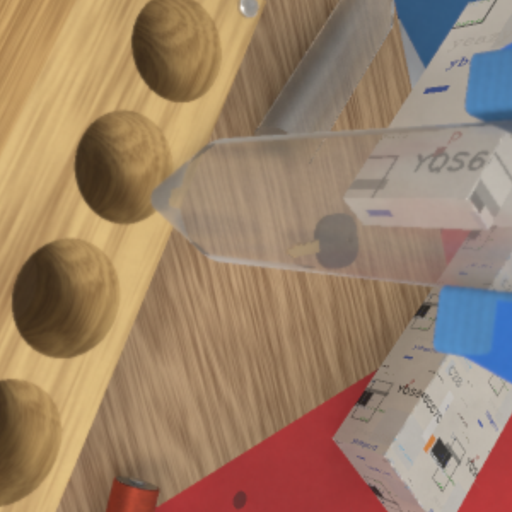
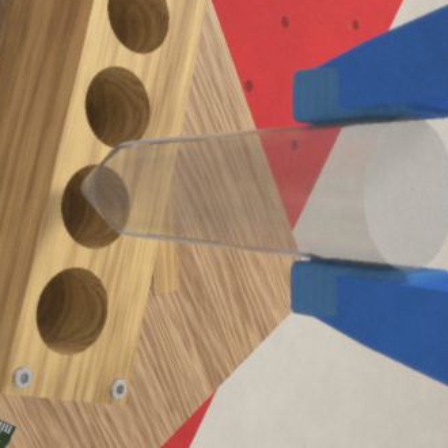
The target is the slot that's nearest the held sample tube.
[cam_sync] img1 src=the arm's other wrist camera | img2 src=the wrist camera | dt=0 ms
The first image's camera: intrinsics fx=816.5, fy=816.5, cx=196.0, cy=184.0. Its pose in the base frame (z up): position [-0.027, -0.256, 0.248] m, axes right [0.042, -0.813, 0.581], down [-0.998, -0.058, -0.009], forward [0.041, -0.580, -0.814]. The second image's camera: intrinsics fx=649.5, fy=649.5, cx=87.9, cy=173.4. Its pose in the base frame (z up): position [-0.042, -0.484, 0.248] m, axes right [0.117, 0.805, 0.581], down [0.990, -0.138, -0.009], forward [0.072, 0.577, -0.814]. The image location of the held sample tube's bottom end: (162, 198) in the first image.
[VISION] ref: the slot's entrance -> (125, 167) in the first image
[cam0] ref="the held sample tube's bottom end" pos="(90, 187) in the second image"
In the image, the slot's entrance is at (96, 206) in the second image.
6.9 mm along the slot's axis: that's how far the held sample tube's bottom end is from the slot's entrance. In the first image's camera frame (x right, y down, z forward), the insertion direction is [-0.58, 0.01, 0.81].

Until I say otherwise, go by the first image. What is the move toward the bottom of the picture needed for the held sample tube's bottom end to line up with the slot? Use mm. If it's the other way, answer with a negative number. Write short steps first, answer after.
Tip at (162, 198), slot at (125, 167)
Gap along the axis ≈ 6.9 mm
Pushed straight in, it lands at (147, 198)
Its miss has a component of 31.6 px toward the bottom of the picture
Scale that way ≈ 4.01 px/mm
Offset = 31.6 / 4.01 = 7.9 mm
=> -7.9
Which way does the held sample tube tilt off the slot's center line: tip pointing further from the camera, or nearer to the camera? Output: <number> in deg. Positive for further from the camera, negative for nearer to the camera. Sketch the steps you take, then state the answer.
Tip at (162, 198)
50 mm back along its center line: (313, 202)
If it were straight, that would be at (302, 199)
The difference has a component of 11.4 px further from the camera
At about 3.75 px/mm, that's 11.4 / 3.75 = 3.0 mm
Its rear end leans asin(3.0 / 50) = 3° that way, so its tip points nearer to the camera
=> -3
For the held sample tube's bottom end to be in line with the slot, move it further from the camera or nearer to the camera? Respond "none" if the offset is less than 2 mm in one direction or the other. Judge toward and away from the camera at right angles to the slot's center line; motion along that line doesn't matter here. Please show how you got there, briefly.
The first image: tip at (162, 198), slot at (125, 167)
The second image: tip at (90, 187), slot at (96, 206)
Let g be the gap along the axis, d the offset away from the first image's camera, and s the offset downward in the first image
s ≈ 7.9 mm
In the first image it looks 8.5 mm out along the axis: 0.51 g + 0.86 d - 0.03 s = 8.5
In the second image it looks -2.4 mm out along the axis: 0.59 g - 0.77 d - 0.23 s = -2.4
Solving: g = 6.9 mm, d = 6.1 mm
=> Nearer
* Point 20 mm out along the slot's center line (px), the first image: (170, 165)
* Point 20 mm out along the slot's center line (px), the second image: (135, 208)
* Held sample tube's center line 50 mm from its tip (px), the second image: (195, 189)
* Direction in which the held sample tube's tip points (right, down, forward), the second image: [-0.53, 0.01, 0.85]
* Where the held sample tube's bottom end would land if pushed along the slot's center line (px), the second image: (77, 187)
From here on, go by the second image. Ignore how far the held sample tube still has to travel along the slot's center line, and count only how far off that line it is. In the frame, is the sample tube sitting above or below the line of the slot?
Above
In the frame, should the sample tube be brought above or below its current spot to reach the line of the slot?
Below
